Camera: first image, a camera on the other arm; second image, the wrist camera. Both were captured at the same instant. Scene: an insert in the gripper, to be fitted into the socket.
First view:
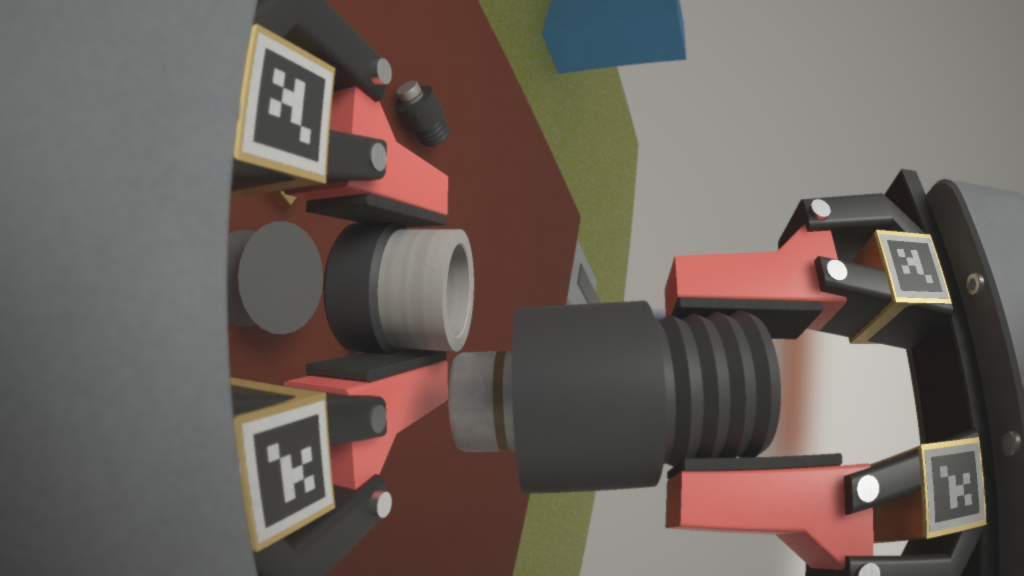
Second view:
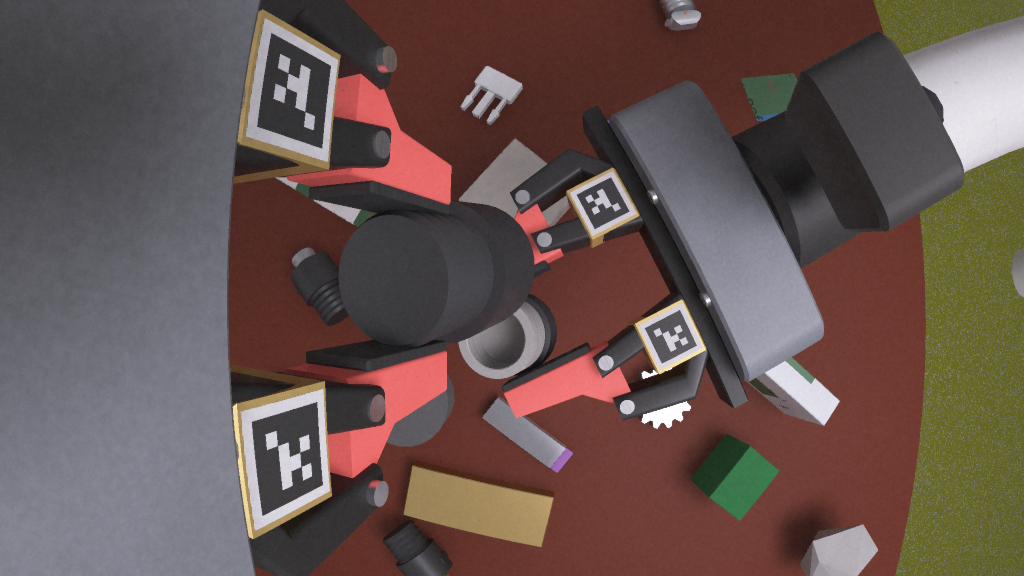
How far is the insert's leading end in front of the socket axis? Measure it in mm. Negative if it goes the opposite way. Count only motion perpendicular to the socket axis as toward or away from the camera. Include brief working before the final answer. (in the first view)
The first view: tip at (459, 402), socket at (459, 290)
The second view: tip at (490, 262), socket at (495, 338)
Let g be the gap along the axis, d the offset away from the first view's camera, and s the offset downward in the first view
s ≈ 21.4 mm
In the first view it looks 0.4 mm out along the axis: 0.97 g + 0.25 d - 0.03 s = 0.4
In the second view it looks -5.2 mm out along the axis: 0.36 g + 0.93 d + 0.03 s = -5.2
Solving: g = 3.0 mm, d = -7.4 mm
Answer: 7.4
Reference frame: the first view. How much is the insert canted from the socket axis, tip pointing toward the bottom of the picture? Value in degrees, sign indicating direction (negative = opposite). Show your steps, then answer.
Tip at (459, 402)
50 mm back along its center line: (730, 386)
If it were straight, that would be at (734, 412)
The difference has a component of 25.0 px toward the top of the picture
At about 5.46 px/mm, that's 25.0 / 5.46 = 4.6 mm
Its back end leans asin(4.6 / 50) = 5° that way, so its tip points toward the bottom of the picture
Answer: 5
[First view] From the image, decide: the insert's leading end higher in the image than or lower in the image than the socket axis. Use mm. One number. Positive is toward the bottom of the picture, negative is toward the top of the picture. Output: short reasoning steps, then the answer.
Tip at (459, 402), socket at (459, 290)
Gap along the axis ≈ 3.0 mm
Pushed straight in, it lands at (443, 401)
Its miss has a component of 111.6 px toward the bottom of the picture
Scale that way ≈ 5.22 px/mm
Offset = 111.6 / 5.22 = 21.4 mm
Answer: 21.4
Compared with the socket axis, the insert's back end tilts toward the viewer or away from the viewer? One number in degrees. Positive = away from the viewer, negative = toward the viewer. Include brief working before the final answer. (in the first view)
If it were straight, the insert would be seen about 76° from end-on
It's seen about 78° from end-on
Its back end leans 78 - 76 = 2° away from the viewer, so its tip points toward the viewer
Answer: 2
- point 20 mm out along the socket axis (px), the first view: (560, 293)
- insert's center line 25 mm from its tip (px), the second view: (454, 269)
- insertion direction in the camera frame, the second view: [0.31, -0.01, 0.95]
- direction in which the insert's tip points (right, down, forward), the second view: [0.32, -0.11, 0.94]
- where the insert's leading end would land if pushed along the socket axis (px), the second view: (494, 263)
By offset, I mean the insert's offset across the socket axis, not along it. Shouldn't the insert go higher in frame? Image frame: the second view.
No
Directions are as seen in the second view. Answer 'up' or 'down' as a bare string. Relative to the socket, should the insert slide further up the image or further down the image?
down
